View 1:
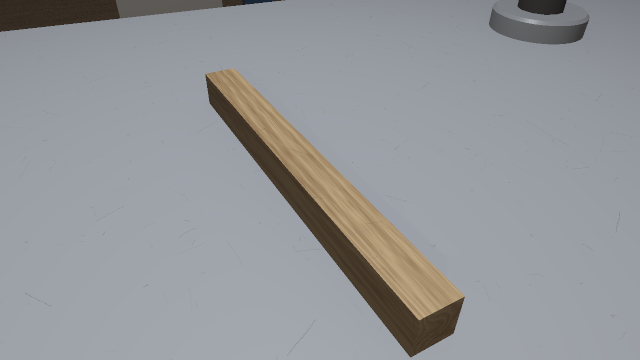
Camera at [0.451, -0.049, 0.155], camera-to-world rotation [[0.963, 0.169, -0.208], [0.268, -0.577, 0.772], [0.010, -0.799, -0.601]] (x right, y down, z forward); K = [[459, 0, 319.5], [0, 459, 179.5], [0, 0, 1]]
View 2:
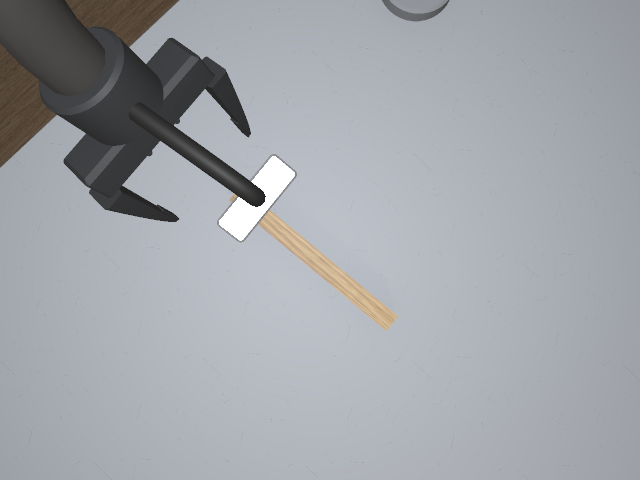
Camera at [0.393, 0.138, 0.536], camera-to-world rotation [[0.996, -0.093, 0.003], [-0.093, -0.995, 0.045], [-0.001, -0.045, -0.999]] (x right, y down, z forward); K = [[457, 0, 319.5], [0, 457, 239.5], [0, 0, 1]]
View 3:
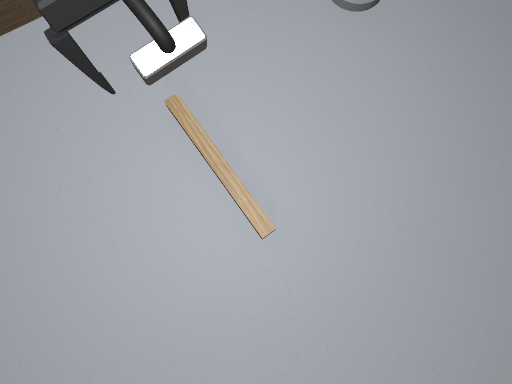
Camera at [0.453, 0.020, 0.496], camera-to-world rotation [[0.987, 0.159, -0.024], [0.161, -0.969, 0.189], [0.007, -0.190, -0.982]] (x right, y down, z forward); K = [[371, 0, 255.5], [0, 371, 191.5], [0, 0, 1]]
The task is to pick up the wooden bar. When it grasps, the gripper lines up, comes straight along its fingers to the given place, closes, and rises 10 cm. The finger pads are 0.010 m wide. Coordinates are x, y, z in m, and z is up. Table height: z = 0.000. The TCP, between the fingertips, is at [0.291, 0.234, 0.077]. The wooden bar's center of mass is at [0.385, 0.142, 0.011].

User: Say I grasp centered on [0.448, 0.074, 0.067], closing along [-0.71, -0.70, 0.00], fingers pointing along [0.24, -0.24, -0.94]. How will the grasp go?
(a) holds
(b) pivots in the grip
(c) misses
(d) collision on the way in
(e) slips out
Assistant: c
